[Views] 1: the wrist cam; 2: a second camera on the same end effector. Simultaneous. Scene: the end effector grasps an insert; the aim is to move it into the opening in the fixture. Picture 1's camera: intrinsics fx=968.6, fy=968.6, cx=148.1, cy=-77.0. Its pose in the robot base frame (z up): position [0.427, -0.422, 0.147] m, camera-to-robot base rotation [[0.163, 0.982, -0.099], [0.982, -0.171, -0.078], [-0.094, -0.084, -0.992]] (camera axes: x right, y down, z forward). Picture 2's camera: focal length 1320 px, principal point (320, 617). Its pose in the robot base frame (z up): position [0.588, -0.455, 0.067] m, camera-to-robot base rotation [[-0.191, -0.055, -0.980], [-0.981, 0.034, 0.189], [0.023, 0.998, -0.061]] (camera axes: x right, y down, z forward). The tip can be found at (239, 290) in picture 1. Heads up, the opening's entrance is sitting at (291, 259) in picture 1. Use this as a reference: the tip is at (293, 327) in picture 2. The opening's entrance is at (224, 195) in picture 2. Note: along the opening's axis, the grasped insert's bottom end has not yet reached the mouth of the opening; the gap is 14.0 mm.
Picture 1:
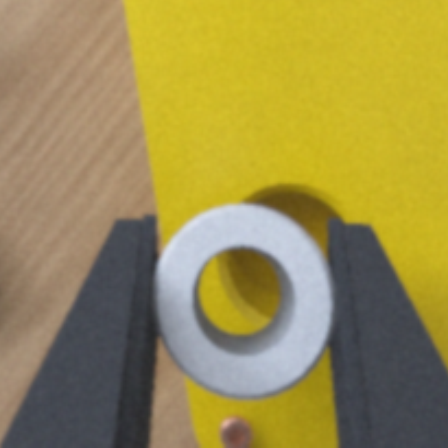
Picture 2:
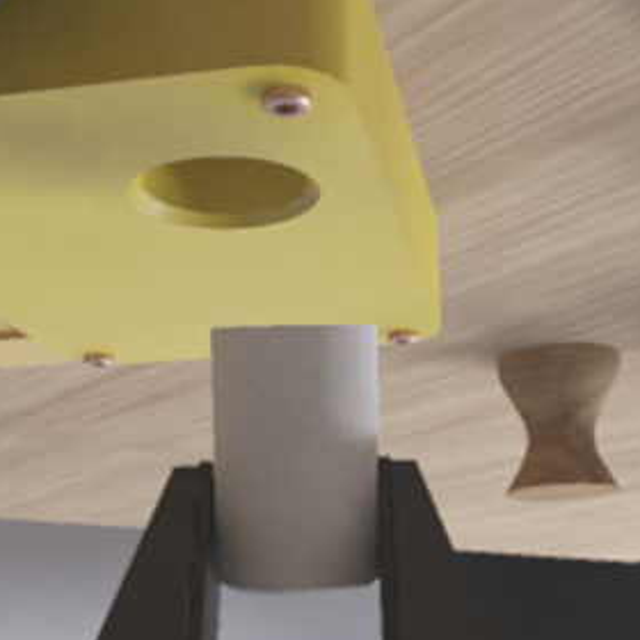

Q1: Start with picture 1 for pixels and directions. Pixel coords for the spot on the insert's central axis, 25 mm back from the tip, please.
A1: (243, 299)

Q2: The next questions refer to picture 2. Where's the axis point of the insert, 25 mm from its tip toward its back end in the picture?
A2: (297, 572)

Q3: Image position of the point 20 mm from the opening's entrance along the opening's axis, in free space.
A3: (228, 389)

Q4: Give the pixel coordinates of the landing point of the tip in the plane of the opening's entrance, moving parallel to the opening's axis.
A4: (290, 192)

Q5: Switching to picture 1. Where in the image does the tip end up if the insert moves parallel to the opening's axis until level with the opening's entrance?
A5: (239, 259)

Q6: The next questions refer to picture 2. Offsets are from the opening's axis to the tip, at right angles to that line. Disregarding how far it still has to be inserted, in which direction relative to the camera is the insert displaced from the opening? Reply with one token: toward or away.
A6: toward

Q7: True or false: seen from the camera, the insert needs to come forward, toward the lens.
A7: False

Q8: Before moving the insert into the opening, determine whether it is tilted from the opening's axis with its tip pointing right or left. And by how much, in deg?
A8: 0.0°

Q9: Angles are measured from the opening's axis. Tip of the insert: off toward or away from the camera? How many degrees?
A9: Toward, 14.1°

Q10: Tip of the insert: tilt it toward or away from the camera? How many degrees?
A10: Away, 14.1°
